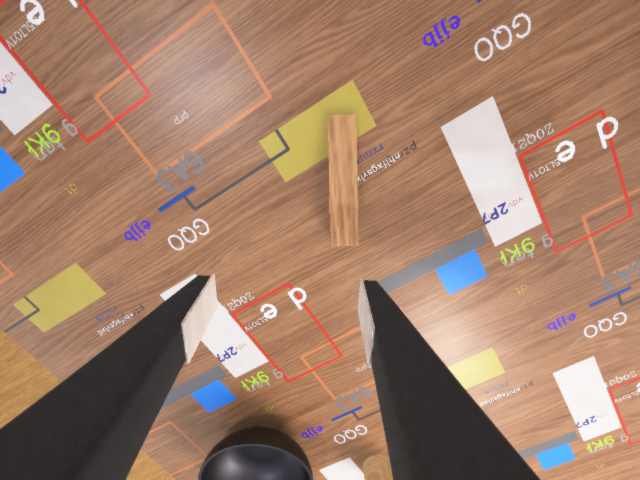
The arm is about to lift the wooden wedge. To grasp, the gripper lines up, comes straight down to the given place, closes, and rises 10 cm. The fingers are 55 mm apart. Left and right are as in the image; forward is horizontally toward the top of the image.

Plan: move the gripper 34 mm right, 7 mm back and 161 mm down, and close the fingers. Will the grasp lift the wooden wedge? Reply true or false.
true

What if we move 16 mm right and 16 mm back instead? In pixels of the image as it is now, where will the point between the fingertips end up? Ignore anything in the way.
[329, 326]

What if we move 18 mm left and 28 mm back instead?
[246, 351]

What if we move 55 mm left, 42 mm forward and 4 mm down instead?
[128, 182]

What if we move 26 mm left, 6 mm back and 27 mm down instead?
[236, 273]
